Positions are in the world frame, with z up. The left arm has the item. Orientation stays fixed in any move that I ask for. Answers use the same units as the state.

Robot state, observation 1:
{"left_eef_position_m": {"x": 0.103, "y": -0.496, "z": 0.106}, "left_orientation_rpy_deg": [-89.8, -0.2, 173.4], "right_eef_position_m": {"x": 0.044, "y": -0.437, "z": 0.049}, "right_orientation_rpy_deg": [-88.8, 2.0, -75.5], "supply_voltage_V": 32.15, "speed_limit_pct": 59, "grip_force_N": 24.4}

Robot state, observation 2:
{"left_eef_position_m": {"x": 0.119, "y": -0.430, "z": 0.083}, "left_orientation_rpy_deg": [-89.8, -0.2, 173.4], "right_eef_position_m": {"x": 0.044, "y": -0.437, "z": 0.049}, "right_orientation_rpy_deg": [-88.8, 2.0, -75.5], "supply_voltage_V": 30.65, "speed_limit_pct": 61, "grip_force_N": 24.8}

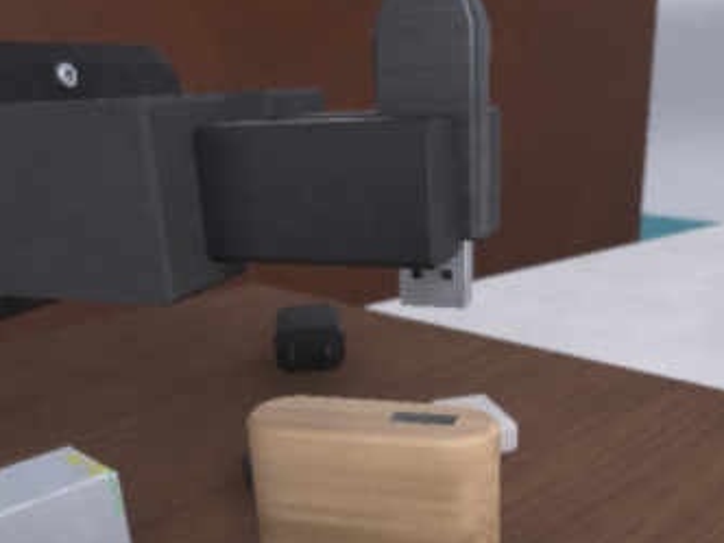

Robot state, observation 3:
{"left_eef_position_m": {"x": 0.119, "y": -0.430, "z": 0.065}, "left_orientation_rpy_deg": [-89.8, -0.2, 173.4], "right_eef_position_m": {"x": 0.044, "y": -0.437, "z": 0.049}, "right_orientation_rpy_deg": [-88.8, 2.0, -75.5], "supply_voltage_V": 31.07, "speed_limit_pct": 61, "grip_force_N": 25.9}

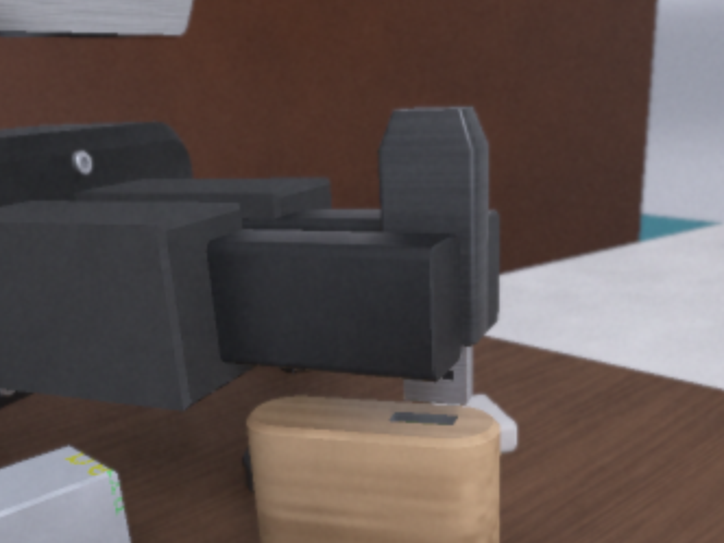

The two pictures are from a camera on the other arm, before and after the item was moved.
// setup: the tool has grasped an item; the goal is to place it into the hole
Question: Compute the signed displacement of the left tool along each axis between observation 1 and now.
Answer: {"x": 0.016, "y": 0.066, "z": -0.041}
